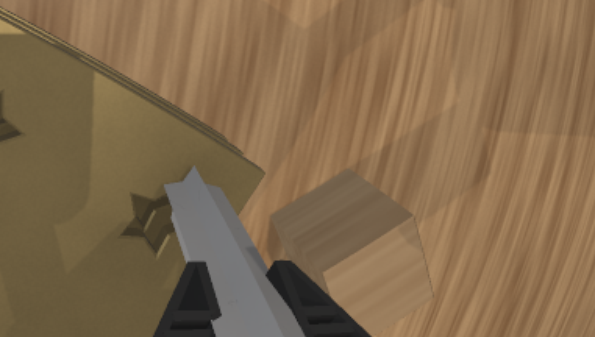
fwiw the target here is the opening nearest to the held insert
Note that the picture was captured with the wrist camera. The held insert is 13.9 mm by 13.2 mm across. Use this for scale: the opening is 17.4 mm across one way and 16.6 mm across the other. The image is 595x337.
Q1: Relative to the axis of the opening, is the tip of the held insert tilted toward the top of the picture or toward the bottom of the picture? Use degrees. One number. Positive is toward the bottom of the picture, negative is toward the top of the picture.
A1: 1
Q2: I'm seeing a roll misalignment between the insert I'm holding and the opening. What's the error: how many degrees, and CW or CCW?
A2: 28° CCW
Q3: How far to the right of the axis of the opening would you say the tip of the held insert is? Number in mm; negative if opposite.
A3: 6.9
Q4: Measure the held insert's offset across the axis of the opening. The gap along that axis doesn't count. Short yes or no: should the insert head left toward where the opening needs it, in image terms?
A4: Yes
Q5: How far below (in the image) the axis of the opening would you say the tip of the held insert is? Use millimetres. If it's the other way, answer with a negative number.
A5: -8.3
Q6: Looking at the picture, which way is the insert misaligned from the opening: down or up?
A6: Up
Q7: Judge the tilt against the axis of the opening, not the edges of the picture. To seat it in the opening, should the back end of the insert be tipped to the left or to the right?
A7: right
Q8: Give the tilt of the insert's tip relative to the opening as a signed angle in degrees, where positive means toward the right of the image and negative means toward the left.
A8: +6°
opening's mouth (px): (156, 221)
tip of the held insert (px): (191, 195)
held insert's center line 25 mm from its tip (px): (209, 236)
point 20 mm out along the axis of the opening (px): (175, 256)
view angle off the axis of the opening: 26°
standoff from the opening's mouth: 3.5 mm
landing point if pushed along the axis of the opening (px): (187, 190)
